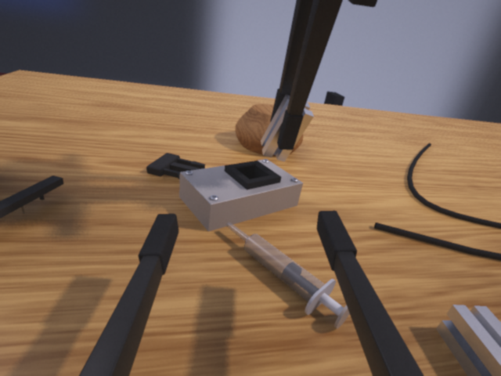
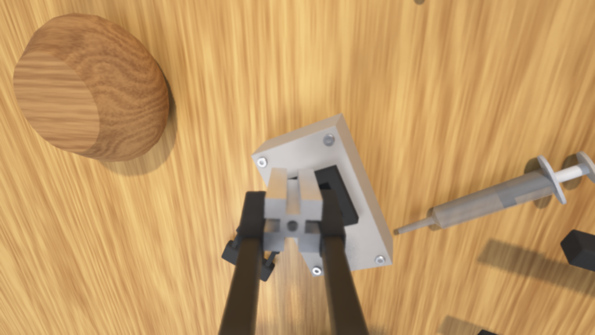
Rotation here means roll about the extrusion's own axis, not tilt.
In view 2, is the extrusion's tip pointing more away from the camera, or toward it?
away
